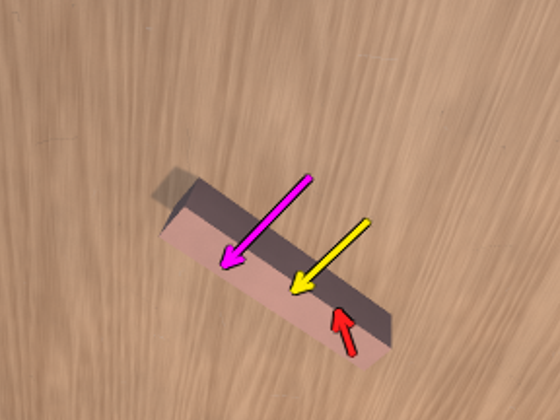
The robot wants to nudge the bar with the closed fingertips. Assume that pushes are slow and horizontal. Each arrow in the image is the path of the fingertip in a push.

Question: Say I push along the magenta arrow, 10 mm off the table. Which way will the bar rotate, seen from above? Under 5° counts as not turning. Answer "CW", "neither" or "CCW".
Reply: CCW
